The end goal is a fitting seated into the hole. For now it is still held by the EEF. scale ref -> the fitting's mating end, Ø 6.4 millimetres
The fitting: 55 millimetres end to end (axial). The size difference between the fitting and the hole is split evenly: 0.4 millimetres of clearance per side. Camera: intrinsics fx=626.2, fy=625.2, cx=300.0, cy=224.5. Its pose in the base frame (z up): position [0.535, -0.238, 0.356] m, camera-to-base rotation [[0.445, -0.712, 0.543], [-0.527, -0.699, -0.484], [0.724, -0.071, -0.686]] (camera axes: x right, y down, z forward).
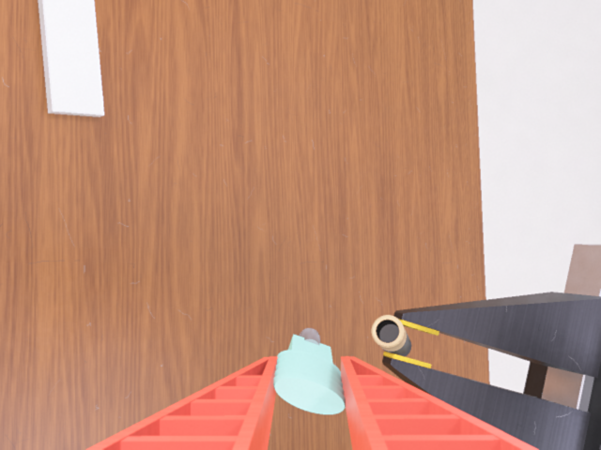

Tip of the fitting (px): (309, 338)
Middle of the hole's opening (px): (387, 331)
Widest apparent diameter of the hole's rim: 24 px
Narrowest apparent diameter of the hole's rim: 23 px
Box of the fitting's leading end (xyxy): [298, 327, 319, 348]
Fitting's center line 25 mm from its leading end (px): (309, 359)
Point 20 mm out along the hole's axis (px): (381, 322)
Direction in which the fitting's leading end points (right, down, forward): [0.01, -0.04, 1.00]
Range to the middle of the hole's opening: 19.2 cm
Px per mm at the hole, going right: 3.3
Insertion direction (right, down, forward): [0.22, 0.27, 0.94]
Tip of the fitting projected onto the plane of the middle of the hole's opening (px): (311, 339)
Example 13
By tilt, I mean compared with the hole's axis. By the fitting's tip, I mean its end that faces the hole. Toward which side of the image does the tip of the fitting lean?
Left
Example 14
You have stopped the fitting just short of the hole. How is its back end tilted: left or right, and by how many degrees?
Right, 11°
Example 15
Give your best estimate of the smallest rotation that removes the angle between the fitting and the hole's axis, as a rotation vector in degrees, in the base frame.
[-16, 1, -15]
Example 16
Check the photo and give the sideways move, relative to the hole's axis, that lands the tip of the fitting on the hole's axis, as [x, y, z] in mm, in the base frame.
[10.1, -7.6, 19.6]
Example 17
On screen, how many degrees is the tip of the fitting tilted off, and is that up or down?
19°, up
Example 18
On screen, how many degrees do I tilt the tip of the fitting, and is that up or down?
19°, down
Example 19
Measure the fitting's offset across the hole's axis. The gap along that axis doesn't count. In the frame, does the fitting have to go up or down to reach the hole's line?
It has to go up in the frame.
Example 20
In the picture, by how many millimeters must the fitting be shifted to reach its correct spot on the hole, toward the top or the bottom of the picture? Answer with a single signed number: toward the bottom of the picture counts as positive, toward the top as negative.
-2 mm
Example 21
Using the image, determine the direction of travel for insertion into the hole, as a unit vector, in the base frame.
[0.41, -0.76, -0.51]
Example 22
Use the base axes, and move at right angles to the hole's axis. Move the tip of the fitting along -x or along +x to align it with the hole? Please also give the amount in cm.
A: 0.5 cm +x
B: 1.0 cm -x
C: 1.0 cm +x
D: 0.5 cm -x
C
